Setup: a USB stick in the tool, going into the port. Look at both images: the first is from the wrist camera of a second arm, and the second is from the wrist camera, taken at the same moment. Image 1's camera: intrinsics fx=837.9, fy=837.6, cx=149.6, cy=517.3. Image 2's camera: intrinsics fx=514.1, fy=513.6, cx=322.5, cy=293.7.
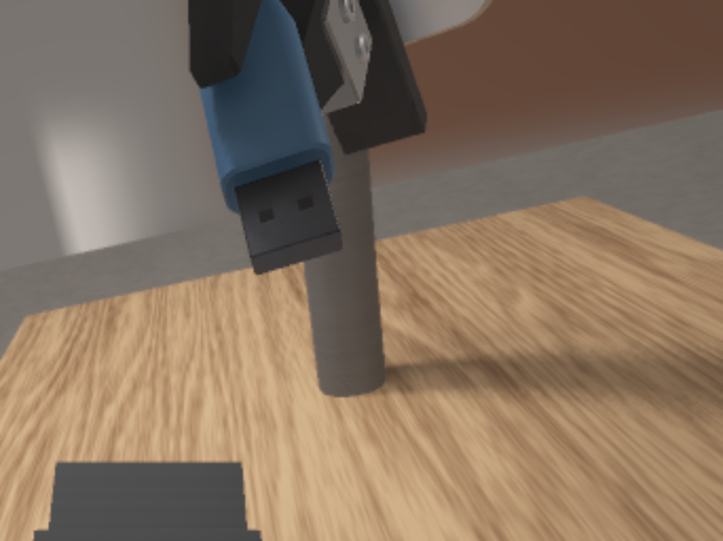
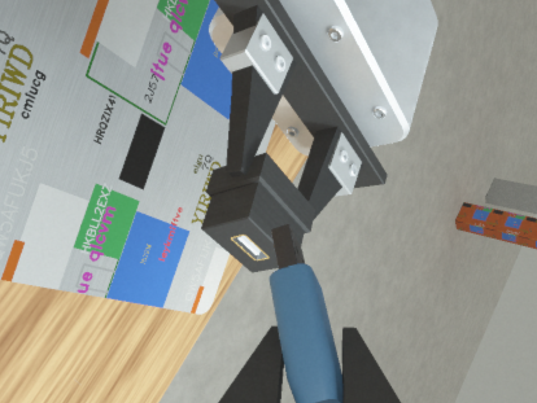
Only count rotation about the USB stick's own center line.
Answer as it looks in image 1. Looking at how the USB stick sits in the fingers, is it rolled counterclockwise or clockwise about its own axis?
clockwise
